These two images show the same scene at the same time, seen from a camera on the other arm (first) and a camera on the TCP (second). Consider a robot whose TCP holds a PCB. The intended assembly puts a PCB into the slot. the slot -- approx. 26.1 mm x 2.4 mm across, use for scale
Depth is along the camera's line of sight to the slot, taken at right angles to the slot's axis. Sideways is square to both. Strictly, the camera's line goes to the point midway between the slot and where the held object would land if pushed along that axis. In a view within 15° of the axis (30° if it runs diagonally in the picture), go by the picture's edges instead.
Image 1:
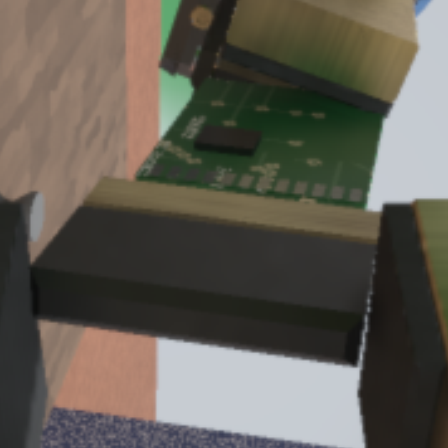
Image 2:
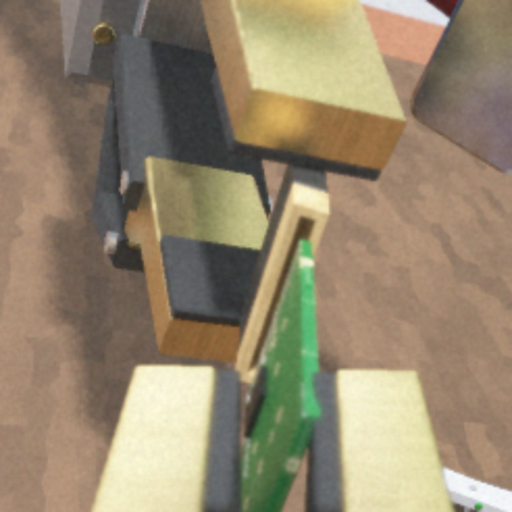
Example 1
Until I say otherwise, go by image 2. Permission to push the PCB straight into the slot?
Yes. It's lined up and straight, so guide it straight in.

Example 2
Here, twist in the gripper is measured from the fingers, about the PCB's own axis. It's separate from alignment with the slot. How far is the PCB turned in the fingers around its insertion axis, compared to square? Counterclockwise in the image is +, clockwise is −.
-16°

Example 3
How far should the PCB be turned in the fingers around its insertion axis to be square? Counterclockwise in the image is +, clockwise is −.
16°

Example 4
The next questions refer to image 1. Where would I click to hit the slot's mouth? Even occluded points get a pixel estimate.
(238, 216)

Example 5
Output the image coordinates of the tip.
(248, 196)

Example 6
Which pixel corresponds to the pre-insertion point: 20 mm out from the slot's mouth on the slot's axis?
(267, 153)

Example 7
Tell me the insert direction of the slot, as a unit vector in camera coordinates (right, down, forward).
[-0.20, 0.42, -0.89]

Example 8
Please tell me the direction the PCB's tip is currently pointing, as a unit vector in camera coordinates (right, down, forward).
[-0.20, 0.42, -0.88]

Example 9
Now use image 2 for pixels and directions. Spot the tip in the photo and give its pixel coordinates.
(277, 323)

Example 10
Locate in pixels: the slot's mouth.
(279, 301)

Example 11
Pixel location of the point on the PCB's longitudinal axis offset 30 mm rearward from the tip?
(274, 455)

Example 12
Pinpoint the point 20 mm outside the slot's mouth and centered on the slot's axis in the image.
(277, 376)

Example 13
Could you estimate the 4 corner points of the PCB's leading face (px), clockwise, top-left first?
(300, 238), (312, 241), (257, 399), (246, 396)

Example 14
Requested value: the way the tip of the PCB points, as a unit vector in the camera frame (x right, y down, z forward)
[0.04, -0.58, 0.81]

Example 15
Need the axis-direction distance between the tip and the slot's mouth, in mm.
6 mm

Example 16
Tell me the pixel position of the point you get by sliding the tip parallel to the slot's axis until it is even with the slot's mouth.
(278, 301)

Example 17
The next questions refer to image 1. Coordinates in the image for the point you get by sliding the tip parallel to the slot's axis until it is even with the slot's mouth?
(237, 218)
